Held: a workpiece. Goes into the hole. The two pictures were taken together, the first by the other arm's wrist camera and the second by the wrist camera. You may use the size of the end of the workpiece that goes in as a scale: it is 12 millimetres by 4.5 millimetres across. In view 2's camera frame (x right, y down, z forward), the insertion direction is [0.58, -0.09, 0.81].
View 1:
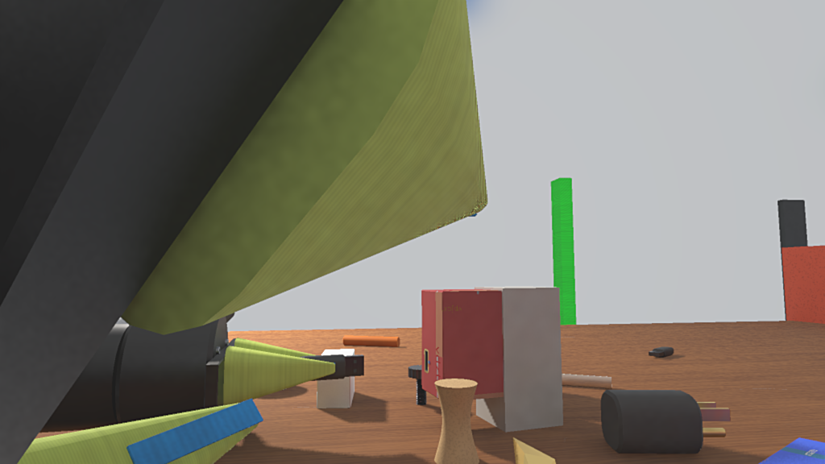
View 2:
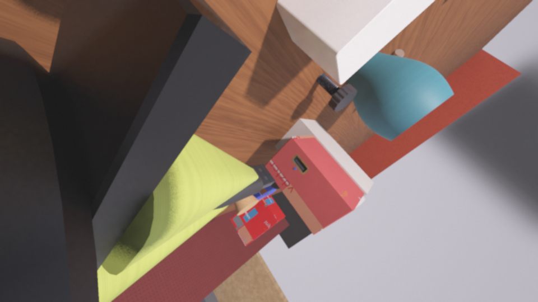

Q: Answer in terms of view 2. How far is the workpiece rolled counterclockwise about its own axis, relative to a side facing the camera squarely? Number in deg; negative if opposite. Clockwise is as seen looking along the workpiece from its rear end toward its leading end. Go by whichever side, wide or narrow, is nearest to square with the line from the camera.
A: 22
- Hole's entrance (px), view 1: (426, 360)
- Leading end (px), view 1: (363, 365)
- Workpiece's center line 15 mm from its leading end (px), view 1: (338, 366)
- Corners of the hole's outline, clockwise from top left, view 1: (425, 350), (427, 351), (427, 371), (425, 370)
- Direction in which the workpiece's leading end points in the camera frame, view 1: [0.95, 0.03, 0.32]
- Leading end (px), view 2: (267, 174)
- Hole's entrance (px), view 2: (299, 164)
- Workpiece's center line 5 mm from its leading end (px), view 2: (261, 176)
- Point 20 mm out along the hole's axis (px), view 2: (286, 168)
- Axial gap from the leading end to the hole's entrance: 40.7 mm
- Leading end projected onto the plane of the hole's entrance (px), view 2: (299, 163)
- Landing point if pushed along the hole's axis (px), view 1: (426, 361)
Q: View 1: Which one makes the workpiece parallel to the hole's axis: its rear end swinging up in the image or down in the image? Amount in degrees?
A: 0 degrees
